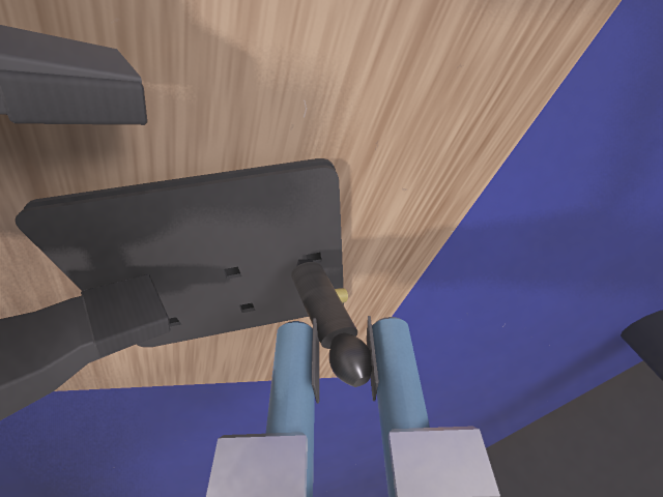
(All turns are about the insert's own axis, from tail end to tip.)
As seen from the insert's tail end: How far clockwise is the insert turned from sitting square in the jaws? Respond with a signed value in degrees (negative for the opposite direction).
20.7

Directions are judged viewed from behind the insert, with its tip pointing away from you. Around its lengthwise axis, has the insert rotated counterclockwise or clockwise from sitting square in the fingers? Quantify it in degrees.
20.7° clockwise

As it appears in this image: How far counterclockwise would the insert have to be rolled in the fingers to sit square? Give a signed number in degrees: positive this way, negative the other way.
20.7
